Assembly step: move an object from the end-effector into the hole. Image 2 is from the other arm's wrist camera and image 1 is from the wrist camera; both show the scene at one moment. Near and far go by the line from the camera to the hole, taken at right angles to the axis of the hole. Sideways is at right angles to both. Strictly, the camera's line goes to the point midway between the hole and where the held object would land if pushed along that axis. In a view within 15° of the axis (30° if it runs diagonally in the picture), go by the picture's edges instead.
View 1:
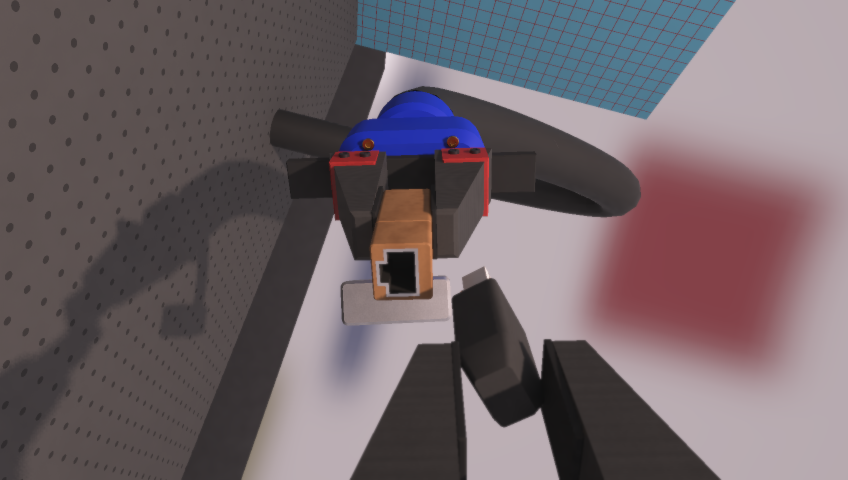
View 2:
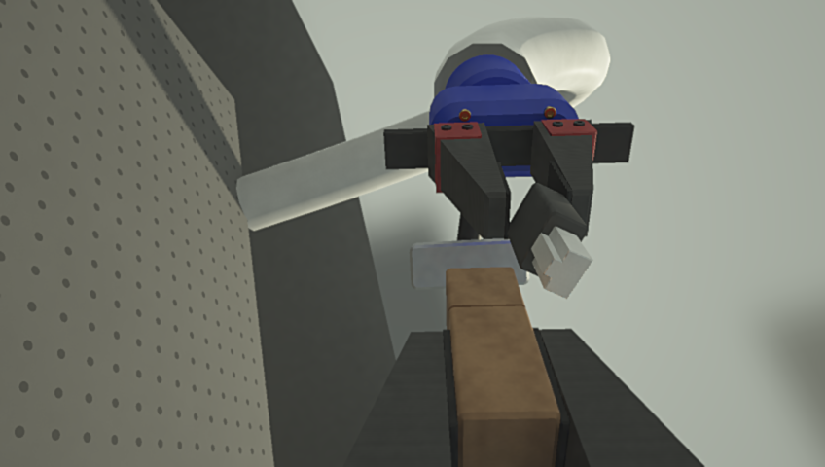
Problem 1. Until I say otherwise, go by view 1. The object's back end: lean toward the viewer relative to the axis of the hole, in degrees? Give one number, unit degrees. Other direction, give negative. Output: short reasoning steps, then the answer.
If it were straight, the object would be seen about 29° from end-on
It's seen about 26° from end-on
Its back end leans 29 - 26 = 3° toward the viewer, so its tip points away from the viewer
So: 3
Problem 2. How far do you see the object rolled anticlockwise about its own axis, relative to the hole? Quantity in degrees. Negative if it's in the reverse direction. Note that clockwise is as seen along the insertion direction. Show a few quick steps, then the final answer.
Across its tip, its midline runs from [468, 296] to [498, 281]
Matched to the hole, that would run from [466, 289] to [499, 288]
So it's rolled about 27° anticlockwise
So: 27
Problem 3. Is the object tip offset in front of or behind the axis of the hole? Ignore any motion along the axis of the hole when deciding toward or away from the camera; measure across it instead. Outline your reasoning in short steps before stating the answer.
Tip at [483, 289], hole at [401, 272]
Gap along the axis ≈ 1.0 mm
Pushed straight in, it lands at [482, 287]
Its miss has a component of 17.9 px away from the viewer
Scale that way ≈ 3.38 px/mm
Offset = 17.9 / 3.38 = 5.3 mm
So: Behind
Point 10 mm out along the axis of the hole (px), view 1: [399, 291]
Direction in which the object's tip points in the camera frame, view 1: [0.01, -0.35, 0.94]
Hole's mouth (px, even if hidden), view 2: [478, 296]
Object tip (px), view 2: [568, 275]
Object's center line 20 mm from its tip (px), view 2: [549, 241]
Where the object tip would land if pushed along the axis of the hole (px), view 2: [569, 277]
